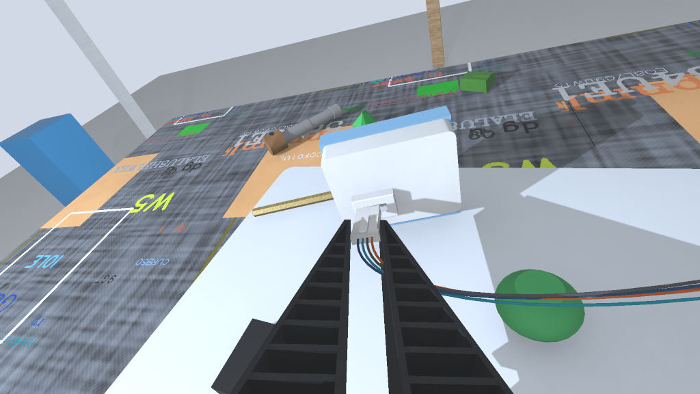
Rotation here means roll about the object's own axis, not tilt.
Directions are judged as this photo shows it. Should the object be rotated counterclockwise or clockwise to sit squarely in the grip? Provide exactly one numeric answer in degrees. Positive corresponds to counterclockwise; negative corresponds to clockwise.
-15

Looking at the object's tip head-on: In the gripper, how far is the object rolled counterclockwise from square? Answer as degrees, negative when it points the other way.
-15

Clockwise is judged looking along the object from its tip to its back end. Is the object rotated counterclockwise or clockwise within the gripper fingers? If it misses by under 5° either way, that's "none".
Clockwise

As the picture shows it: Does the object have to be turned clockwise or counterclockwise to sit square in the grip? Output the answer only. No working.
Clockwise
